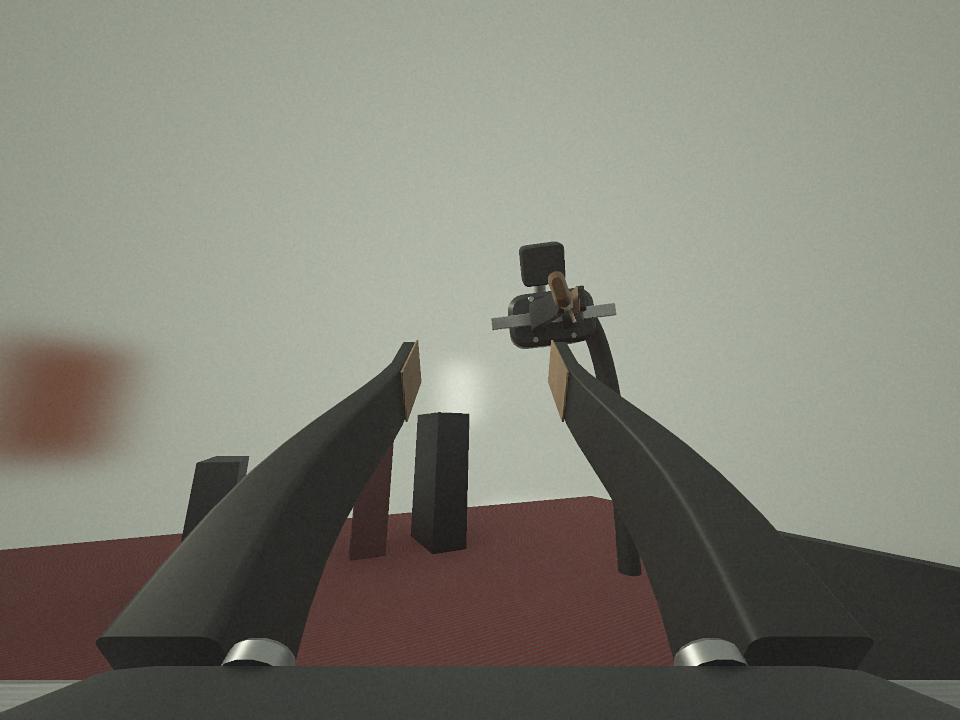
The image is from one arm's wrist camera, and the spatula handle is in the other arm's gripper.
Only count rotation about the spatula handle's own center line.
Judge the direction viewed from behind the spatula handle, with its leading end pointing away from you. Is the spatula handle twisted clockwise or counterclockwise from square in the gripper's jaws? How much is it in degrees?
12° clockwise
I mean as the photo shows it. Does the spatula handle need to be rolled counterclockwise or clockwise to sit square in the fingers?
clockwise
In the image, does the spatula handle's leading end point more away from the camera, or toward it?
toward
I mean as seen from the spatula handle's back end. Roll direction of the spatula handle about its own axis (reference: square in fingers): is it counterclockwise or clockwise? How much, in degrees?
12° clockwise
